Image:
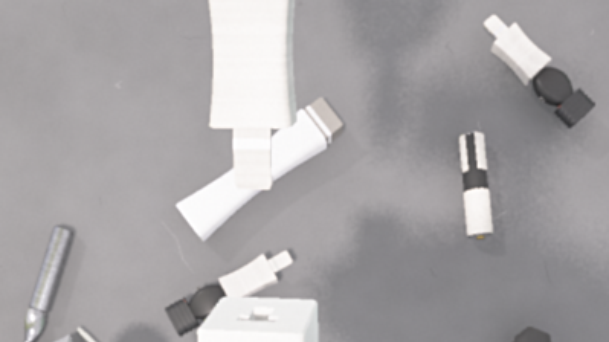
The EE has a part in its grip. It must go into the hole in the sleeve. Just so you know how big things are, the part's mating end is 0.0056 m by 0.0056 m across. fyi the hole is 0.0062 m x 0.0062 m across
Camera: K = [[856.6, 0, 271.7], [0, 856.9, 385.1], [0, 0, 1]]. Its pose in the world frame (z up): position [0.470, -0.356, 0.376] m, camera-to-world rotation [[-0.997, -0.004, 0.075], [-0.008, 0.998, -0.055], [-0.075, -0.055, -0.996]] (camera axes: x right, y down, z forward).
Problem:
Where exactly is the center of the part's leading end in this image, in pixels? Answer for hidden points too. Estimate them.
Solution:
(255, 186)
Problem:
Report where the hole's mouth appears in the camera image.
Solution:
(259, 314)
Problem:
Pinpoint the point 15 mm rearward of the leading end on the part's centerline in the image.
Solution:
(254, 86)
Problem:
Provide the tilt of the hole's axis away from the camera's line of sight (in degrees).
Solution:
70
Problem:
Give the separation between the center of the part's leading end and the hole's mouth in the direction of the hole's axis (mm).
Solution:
21
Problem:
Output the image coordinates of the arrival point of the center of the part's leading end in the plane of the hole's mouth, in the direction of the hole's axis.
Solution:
(260, 310)
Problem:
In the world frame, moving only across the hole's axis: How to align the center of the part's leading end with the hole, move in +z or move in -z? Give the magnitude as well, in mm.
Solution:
2 mm +z
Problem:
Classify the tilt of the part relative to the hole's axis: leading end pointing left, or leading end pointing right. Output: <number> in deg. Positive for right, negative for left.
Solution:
-1
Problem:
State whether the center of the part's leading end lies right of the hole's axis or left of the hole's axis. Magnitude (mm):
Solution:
0 mm
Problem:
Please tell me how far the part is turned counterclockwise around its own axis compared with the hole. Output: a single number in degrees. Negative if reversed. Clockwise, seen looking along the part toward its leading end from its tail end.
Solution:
2
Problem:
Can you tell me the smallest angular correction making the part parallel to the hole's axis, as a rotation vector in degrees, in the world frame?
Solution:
[-1, 0, 1]
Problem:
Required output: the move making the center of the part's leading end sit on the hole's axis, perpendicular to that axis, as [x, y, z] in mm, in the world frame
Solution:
[-0.1, 0.8, 1.6]
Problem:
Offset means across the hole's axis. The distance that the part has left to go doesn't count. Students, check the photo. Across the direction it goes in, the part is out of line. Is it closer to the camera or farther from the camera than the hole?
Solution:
Farther
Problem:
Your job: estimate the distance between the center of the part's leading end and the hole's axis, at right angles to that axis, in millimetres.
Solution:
2
